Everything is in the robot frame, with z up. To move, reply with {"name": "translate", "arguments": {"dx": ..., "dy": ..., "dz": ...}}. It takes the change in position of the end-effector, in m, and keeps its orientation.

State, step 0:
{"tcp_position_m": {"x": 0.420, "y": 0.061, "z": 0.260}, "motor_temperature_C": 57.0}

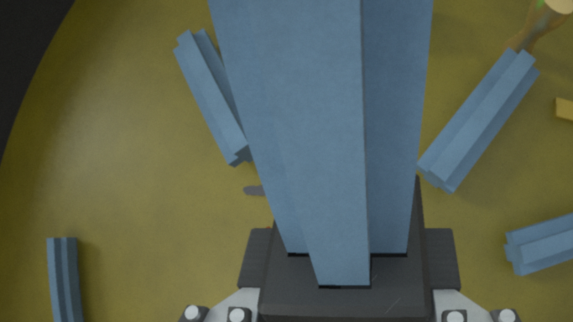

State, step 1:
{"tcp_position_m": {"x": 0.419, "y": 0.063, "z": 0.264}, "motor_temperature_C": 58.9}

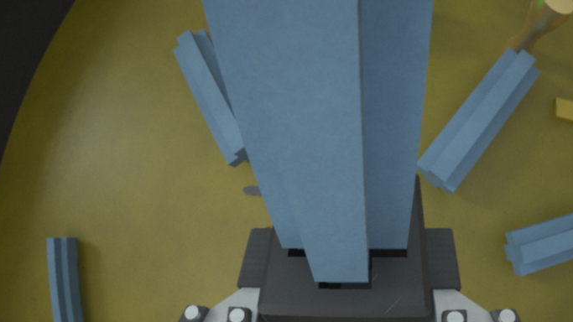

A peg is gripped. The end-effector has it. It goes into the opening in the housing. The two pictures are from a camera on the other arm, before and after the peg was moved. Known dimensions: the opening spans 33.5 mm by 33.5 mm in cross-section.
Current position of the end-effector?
{"x": 0.419, "y": 0.063, "z": 0.264}
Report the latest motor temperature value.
58.9 C
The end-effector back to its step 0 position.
{"name": "translate", "arguments": {"dx": 0.001, "dy": -0.002, "dz": -0.004}}
